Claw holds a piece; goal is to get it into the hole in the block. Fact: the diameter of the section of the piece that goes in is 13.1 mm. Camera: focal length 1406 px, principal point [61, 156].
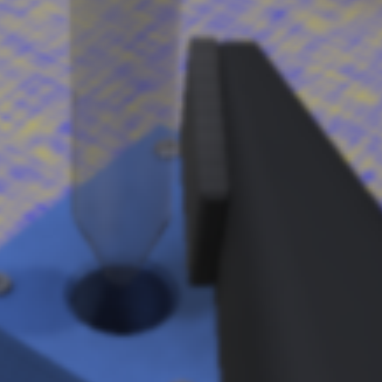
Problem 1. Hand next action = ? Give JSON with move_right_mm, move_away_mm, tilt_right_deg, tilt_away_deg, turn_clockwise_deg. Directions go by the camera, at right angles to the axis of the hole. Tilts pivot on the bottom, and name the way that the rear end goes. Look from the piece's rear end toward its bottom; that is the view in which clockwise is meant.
{"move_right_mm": 0.3, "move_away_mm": 0.3, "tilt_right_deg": 0, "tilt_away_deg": 0, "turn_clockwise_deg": 0}
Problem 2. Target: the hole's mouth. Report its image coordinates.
[121, 294]
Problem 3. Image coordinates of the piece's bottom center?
[120, 277]
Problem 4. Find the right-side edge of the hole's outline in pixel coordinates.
[173, 295]
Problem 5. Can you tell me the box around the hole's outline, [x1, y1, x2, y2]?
[70, 259, 173, 330]
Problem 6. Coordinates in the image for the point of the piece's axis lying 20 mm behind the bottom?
[122, 163]
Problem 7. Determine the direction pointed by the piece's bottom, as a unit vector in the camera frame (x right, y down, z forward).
[0.01, 0.79, 0.62]
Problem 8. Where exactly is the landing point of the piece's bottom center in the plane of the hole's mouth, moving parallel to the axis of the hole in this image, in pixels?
[120, 295]
